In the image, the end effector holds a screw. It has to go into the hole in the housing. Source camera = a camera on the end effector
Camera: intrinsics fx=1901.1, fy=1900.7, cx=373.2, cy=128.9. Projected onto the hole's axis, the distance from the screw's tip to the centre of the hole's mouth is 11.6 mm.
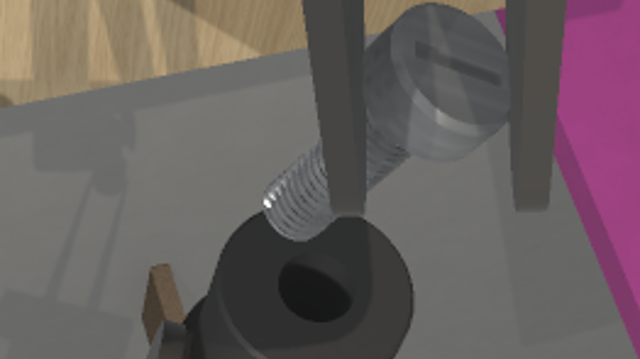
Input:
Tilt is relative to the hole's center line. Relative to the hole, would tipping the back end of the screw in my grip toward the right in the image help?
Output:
No
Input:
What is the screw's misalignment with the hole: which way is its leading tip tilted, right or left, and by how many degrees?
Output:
Left, 17.4 degrees
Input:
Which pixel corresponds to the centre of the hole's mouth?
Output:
(316, 287)
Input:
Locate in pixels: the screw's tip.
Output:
(292, 210)
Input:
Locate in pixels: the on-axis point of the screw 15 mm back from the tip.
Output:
(384, 129)
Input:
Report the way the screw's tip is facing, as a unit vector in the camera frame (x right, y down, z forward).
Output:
[-0.52, 0.46, 0.72]
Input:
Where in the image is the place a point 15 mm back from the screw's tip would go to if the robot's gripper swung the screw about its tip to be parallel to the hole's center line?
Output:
(329, 113)
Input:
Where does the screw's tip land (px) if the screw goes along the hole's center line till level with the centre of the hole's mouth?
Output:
(266, 276)
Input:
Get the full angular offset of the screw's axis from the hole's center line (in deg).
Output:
18.0
